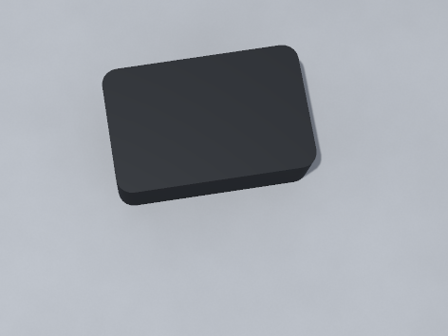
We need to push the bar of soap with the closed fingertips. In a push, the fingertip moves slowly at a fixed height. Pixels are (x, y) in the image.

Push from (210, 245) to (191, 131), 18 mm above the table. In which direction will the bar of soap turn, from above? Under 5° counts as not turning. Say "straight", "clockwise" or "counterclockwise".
clockwise

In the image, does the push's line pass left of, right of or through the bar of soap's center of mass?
Left of it

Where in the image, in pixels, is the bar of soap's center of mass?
(206, 126)

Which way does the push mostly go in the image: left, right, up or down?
up
